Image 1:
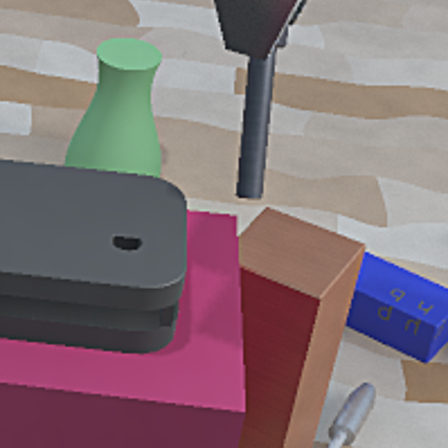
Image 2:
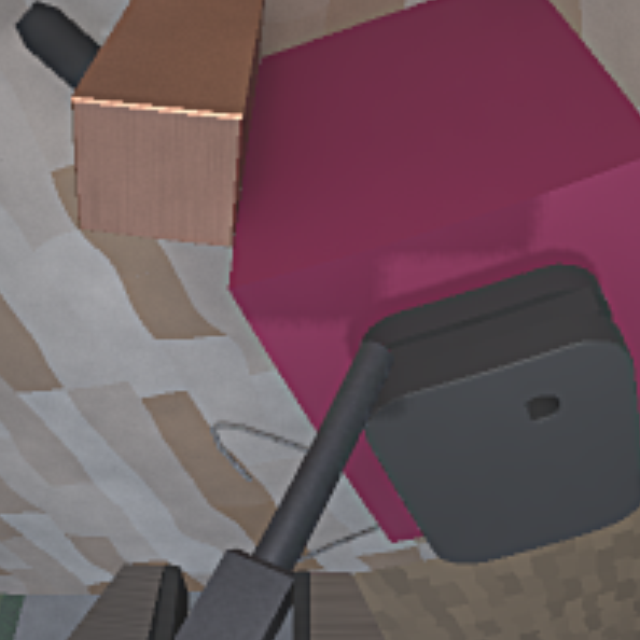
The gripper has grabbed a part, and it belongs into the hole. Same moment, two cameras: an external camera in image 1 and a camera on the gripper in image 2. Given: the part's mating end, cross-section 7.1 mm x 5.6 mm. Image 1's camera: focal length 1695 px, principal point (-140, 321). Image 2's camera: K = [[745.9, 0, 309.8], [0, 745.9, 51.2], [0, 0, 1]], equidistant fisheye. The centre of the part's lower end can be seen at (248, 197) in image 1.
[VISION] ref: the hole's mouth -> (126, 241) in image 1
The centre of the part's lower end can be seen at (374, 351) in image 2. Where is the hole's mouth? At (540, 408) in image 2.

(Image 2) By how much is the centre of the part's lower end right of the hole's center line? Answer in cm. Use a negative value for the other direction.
-2.6

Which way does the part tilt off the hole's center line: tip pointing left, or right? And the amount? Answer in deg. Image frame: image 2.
right, 26.9 degrees

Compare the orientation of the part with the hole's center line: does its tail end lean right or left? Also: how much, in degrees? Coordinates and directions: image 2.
left, 26.9 degrees

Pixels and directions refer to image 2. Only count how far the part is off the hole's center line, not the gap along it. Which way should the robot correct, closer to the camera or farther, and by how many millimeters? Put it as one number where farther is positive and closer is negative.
+29 mm

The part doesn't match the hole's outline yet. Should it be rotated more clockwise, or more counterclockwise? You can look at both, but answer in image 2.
It should be rotated more counterclockwise.

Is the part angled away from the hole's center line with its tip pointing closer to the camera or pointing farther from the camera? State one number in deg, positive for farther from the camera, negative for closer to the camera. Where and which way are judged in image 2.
-5.9

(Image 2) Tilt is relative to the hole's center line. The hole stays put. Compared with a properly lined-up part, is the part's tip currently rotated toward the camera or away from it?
The tip is rotated 5.9° toward the camera.
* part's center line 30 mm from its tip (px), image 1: (259, 85)
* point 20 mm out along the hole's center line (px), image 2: (565, 494)
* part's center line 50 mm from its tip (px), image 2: (233, 627)
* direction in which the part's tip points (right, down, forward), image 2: [0.41, -0.55, 0.73]
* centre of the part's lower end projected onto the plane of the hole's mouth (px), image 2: (374, 341)
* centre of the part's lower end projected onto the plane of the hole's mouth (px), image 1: (247, 205)

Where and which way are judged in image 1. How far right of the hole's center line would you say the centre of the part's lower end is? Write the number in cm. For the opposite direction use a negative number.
2.9

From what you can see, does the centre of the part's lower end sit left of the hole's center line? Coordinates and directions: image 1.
no

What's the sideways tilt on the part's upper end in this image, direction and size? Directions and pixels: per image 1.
Left, 5.4°

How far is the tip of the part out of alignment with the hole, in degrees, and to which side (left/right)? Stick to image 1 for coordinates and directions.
5.4 degrees, right
